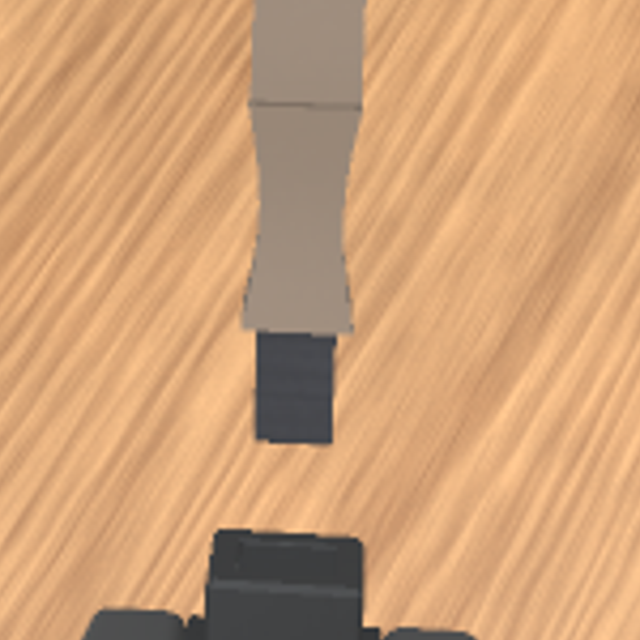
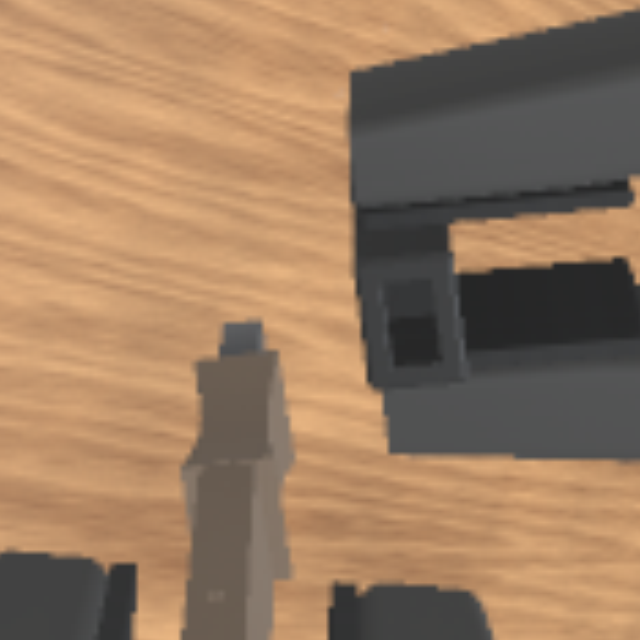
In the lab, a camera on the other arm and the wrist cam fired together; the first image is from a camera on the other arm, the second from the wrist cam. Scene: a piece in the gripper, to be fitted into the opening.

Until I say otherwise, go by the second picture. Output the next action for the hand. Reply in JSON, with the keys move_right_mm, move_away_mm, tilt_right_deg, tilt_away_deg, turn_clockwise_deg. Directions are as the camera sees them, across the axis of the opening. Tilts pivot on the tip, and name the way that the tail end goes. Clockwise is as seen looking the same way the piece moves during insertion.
{"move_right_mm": 11.8, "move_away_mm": -1.7, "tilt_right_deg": -1, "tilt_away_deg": 0, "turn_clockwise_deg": 1}
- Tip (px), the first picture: (292, 435)
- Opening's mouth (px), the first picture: (286, 557)
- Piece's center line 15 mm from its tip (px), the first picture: (300, 232)
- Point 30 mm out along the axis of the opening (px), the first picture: (304, 106)
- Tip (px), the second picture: (247, 357)
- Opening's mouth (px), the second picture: (410, 323)
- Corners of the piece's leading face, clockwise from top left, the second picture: (222, 322), (261, 317), (273, 391), (234, 396)
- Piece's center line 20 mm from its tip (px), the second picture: (239, 486)
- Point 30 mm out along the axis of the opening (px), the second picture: (427, 523)
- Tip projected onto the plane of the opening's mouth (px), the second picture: (249, 341)
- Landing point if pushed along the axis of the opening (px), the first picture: (291, 473)
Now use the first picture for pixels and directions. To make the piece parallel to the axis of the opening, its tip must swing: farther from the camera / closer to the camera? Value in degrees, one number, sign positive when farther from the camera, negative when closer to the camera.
-0.6
